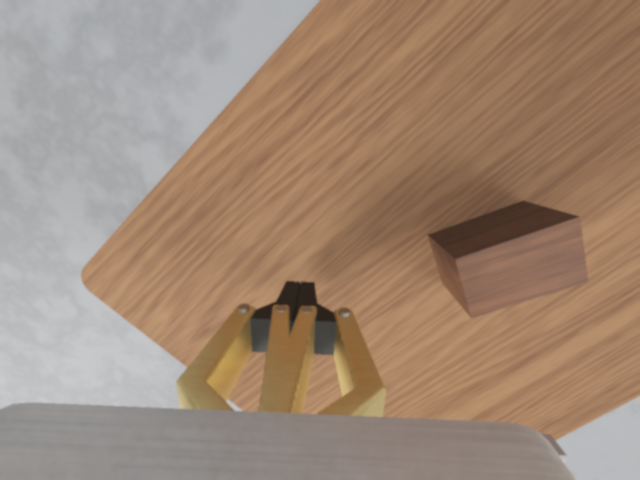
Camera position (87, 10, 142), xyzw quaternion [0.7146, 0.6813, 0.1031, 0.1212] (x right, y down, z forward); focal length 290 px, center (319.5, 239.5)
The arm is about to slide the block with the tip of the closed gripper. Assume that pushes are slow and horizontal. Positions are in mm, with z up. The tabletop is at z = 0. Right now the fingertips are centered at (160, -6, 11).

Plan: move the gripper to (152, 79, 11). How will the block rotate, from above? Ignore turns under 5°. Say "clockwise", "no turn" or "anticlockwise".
anticlockwise
